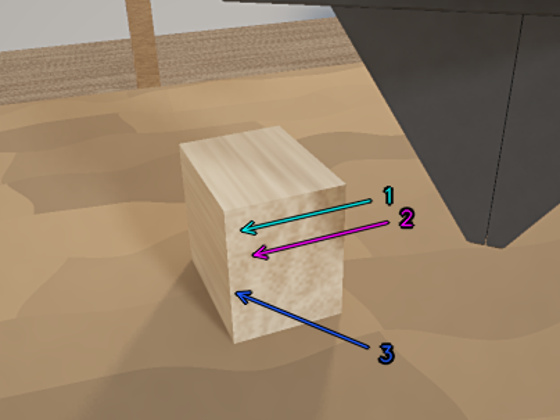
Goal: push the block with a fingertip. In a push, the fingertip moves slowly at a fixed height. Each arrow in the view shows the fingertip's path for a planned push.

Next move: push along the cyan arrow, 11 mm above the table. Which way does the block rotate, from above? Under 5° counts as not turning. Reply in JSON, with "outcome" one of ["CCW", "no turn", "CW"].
{"outcome": "CCW"}
